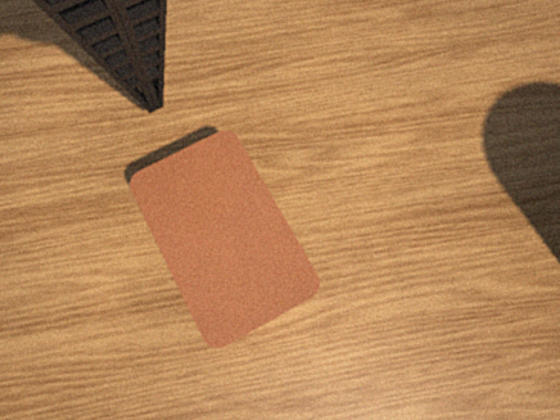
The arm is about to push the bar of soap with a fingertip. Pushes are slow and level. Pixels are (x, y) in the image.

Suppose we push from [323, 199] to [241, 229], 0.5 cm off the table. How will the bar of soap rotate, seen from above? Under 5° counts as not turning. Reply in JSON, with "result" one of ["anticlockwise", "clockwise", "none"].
{"result": "none"}

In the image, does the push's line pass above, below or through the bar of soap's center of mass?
Through it

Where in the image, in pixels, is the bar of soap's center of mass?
[222, 235]

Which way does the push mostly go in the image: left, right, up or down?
left
